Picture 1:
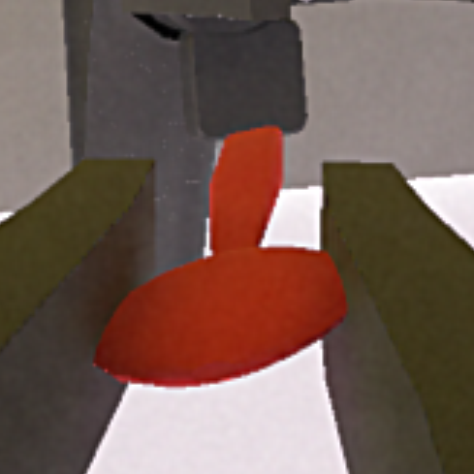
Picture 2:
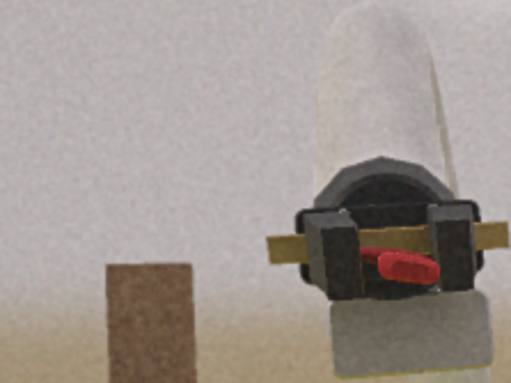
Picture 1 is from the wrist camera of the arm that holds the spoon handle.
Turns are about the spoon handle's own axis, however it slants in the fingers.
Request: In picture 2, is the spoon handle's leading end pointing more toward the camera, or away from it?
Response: toward
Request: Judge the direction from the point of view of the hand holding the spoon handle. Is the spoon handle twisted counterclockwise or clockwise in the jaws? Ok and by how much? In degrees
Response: counterclockwise, 13°
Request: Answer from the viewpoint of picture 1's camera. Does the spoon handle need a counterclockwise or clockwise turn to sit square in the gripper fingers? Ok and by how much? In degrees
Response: clockwise, 13°
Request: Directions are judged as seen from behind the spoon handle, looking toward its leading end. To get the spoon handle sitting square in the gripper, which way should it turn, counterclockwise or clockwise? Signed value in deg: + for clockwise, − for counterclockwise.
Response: 13
